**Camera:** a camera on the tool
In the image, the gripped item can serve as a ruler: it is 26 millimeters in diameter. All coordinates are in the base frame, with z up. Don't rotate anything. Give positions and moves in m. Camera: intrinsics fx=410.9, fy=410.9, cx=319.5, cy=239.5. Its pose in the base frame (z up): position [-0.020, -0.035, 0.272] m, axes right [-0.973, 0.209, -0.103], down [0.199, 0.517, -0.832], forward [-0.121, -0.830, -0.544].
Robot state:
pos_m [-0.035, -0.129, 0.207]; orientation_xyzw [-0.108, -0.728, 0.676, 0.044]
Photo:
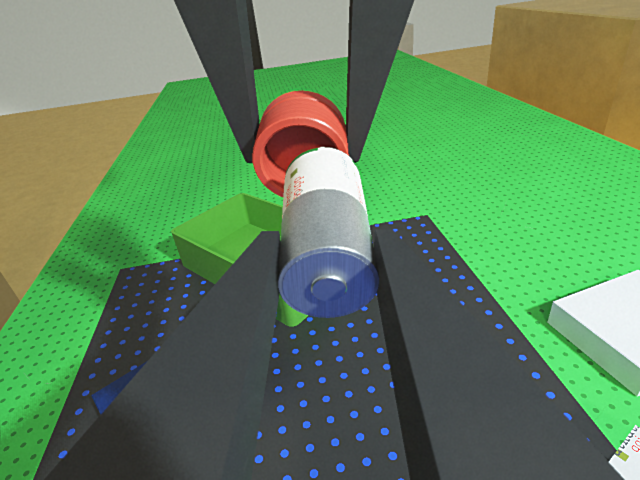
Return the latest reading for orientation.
[-0.108, -0.728, 0.676, 0.044]
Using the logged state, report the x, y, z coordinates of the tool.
[-0.035, -0.129, 0.207]
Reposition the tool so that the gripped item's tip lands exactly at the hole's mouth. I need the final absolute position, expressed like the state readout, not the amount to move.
[-0.029, -0.136, 0.212]
